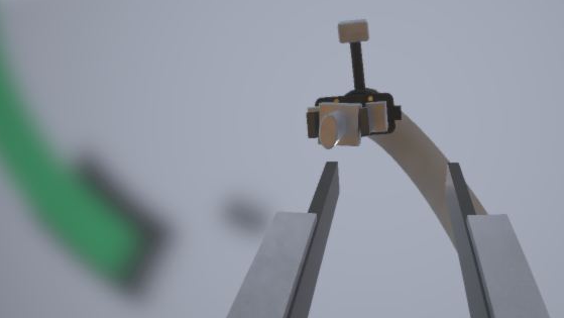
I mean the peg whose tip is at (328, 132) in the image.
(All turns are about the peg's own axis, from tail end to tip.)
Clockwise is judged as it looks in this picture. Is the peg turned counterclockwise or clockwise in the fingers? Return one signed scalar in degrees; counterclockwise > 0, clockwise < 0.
-6
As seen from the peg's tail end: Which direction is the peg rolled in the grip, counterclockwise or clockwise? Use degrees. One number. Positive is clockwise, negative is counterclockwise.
-6
